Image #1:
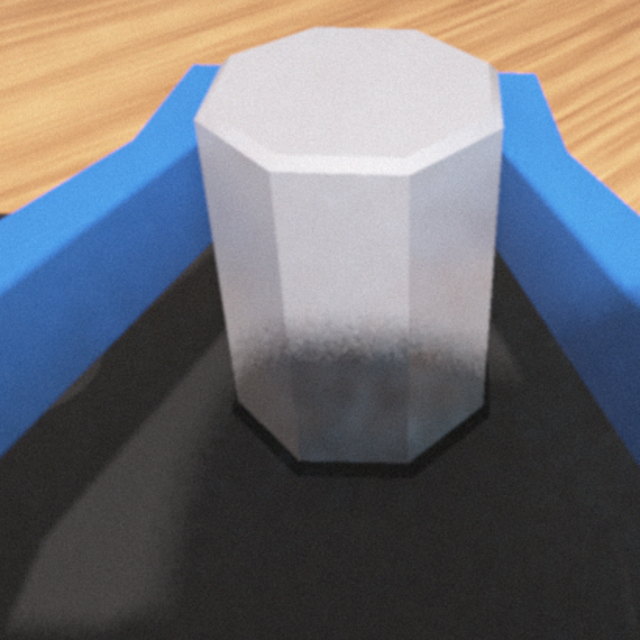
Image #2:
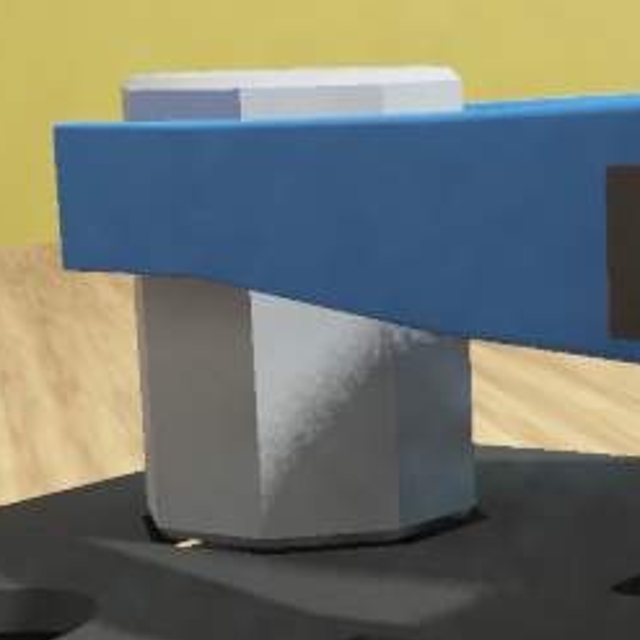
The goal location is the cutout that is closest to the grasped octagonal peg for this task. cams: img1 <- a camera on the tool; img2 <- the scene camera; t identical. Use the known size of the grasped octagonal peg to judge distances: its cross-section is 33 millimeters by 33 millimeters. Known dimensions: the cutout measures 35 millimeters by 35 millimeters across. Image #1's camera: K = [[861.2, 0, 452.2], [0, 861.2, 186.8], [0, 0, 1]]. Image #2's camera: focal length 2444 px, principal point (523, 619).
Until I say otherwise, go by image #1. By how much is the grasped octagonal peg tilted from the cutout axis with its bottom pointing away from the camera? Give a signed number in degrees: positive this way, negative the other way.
0

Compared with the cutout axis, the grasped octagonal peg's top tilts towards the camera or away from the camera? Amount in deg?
0 deg

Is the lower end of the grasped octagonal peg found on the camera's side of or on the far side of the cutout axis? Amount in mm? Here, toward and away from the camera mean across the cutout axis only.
0 mm

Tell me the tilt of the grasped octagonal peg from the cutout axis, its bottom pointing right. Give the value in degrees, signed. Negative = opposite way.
0
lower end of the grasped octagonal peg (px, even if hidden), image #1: (365, 371)
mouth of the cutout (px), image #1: (366, 374)
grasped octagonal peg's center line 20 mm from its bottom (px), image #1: (361, 262)
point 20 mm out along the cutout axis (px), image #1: (361, 265)
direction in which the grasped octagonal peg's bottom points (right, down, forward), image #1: [-0.03, 0.83, 0.56]
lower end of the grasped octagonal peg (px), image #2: (310, 515)
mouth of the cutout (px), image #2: (313, 517)
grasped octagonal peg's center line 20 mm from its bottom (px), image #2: (300, 326)
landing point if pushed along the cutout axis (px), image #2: (310, 517)
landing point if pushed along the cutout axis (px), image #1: (365, 372)
